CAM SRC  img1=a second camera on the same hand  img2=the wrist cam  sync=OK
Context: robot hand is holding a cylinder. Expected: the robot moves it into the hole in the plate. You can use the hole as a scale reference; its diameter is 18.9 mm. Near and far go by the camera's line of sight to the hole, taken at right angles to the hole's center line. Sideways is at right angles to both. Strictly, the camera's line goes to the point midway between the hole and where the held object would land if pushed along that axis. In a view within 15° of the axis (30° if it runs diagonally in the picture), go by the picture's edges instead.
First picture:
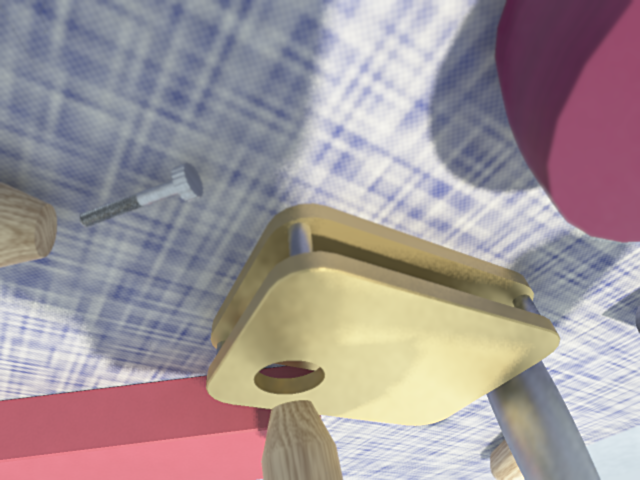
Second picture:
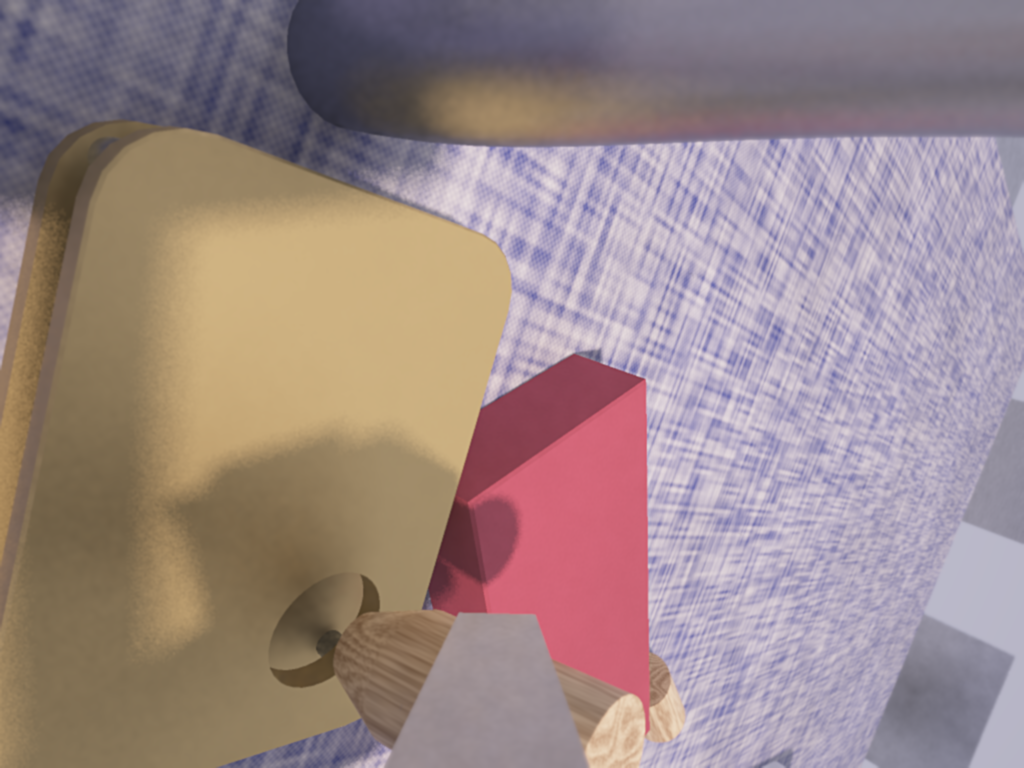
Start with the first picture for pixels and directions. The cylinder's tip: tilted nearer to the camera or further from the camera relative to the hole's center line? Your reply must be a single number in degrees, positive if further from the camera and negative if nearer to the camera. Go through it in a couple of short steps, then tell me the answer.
Tip at [291, 406]
10 mm back along its center line: [298, 449]
If it were straight, that would be at [294, 448]
The difference has a component of 2.5 px further from the camera
At about 1.47 px/mm, that's 2.5 / 1.47 = 1.7 mm
Its rear end leans asin(1.7 / 10) = 10° that way, so its tip points nearer to the camera
So: -10

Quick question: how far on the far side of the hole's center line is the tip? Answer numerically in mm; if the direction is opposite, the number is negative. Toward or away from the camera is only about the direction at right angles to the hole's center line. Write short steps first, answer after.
The first picture: tip at [291, 406], hole at [289, 378]
The second picture: tip at [361, 647], hole at [327, 630]
Let g be the gap along the axis, d the offset away from the first picture's camera, and s the offset to the right in the first picture
s ≈ 0.1 mm
In the first picture it looks 6.8 mm out along the axis: 0.89 g + 0.45 d = 6.8
In the second picture it looks -1.5 mm across the axis (down is positive): -0.93 d - 0.37 s = -1.5
Solving: g = 6.8 mm, d = 1.6 mm
So: +1.6

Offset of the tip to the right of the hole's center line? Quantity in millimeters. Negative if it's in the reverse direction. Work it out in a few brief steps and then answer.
Tip at [291, 406], hole at [289, 378]
Gap along the axis ≈ 6.8 mm
Pushed straight in, it lands at [290, 381]
Its miss has a component of 0.4 px to the right
Scale that way ≈ 3.79 px/mm
Offset = 0.4 / 3.79 = 0.1 mm
So: +0.1

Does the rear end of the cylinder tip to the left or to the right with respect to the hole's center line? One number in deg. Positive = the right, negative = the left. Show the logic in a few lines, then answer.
Tip at [291, 406]
10 mm back along its center line: [298, 449]
If it were straight, that would be at [294, 448]
The difference has a component of 4.3 px to the right
At about 4.2 px/mm, that's 4.3 / 4.2 = 1.0 mm
Its rear end leans asin(1.0 / 10) = 6° that way, so its tip points to the left
So: +6
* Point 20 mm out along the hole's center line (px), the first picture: [294, 460]
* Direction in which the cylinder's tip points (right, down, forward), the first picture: [-0.19, -0.81, 0.56]
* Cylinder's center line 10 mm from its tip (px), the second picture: [411, 673]
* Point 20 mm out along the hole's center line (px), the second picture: [407, 709]
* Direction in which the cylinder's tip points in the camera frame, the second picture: [-0.80, -0.14, 0.58]
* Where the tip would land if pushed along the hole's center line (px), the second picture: [336, 623]
